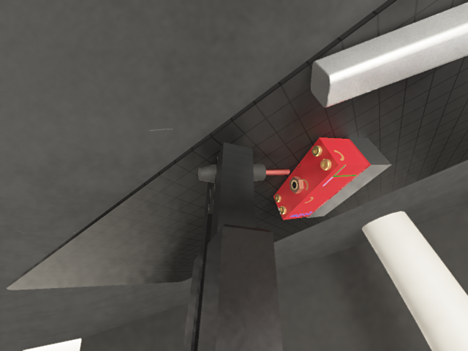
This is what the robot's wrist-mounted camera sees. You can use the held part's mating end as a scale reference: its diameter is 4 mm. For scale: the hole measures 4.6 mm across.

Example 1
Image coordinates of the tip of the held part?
(288, 171)
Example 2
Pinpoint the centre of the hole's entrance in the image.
(294, 185)
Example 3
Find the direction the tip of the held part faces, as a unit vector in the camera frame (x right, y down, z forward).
[0.93, -0.03, 0.38]
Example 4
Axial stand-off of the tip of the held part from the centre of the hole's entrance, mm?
9.1 mm
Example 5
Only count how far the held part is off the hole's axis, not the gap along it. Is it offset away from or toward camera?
Toward
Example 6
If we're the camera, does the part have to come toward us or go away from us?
away from us
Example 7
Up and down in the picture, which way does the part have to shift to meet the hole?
Down
